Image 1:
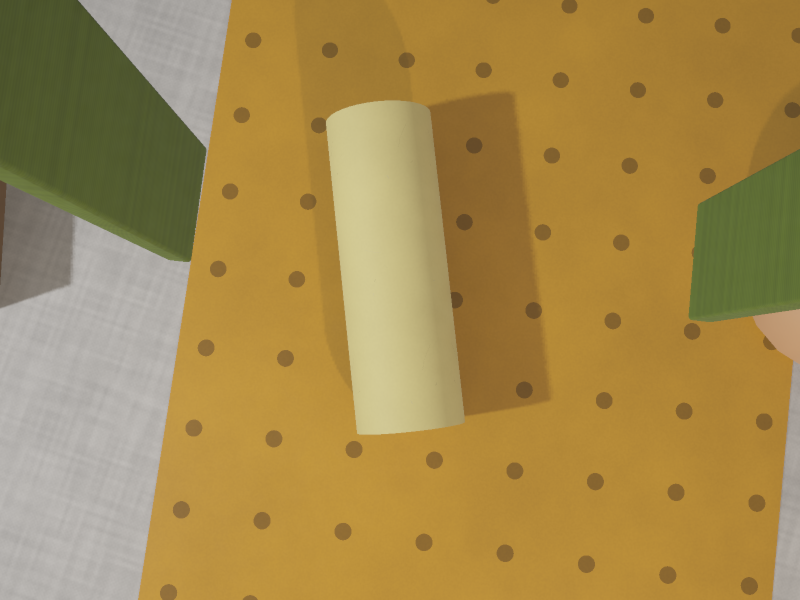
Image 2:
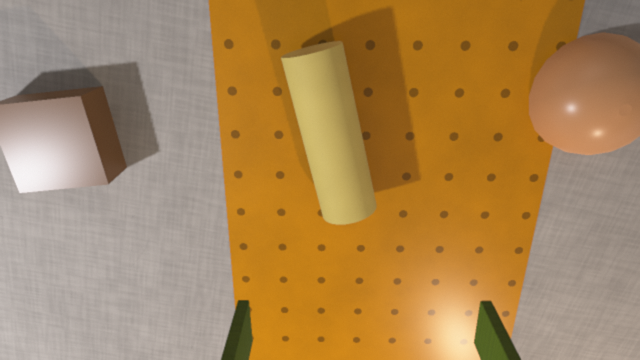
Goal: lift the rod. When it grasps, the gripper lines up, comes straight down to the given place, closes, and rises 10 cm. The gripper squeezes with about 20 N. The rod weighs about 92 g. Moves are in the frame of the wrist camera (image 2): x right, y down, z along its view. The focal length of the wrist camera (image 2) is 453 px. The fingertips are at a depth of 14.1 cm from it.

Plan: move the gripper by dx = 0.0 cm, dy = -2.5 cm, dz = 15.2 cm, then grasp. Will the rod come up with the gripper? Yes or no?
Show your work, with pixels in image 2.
Open fingertips: [286, 208] and [395, 208]
Their height above the table: 1.9 cm
Way in: clear.
The fingers overlap it by 1.7 cm from their tips.
Width at the pads: 3.6 cm
Once gripped, the pads press on it about 10° from head-on.
Weight: about 92 g
Center of mass: [331, 135], 4.9 cm horizontally from the middle of where it's gripped
The pads can hold that.
Answer: Yes
